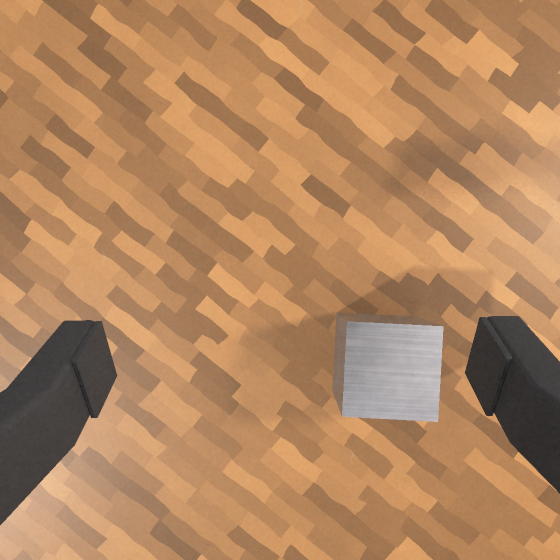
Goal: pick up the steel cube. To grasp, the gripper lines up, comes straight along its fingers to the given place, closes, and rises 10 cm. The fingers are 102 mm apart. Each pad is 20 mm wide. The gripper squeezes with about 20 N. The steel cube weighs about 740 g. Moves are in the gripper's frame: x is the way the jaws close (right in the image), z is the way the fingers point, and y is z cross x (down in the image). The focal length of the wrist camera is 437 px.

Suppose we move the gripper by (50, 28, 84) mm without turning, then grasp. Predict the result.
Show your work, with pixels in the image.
Open fingertips: (286, 278) and (501, 275)
Their height above the table: 43 mm
Way in: clear.
Between the pads: nothing. They close 7 mm to the side of it.
Answer: The fingers miss it, and close on air.

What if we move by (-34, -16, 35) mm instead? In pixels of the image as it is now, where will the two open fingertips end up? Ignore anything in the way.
(35, 246) and (340, 242)

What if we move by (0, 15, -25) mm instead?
(90, 458) and (494, 457)
